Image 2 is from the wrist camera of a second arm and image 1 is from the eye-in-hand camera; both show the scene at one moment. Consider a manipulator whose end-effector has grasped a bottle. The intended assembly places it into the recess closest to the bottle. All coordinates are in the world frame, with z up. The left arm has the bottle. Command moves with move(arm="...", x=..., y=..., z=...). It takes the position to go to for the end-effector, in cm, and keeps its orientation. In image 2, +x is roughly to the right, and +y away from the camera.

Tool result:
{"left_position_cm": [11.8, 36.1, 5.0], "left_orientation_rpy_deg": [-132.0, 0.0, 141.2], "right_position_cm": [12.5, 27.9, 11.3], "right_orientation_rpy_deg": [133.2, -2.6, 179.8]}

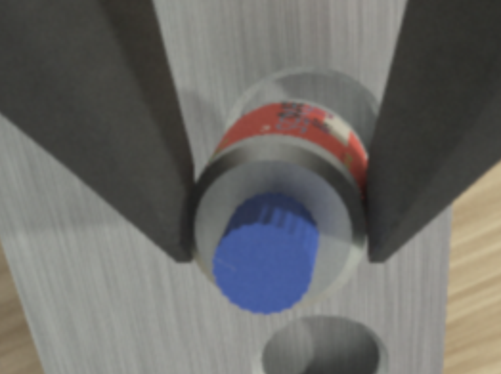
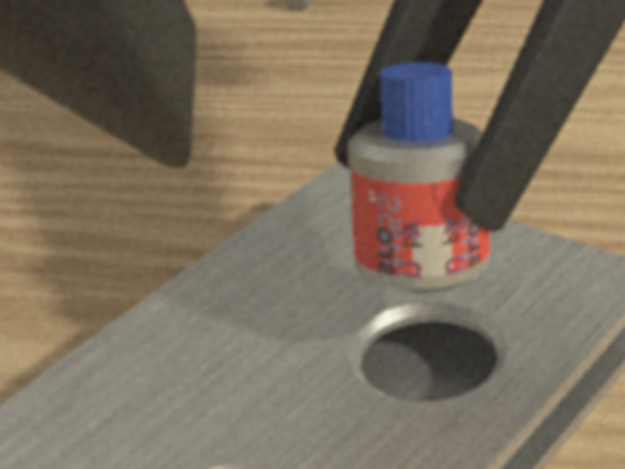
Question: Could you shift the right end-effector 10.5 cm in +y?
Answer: move(arm="right", x=12.5, y=38.4, z=11.3)

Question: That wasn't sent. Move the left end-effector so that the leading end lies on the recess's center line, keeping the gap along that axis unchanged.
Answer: move(arm="left", x=11.8, y=35.6, z=5.0)
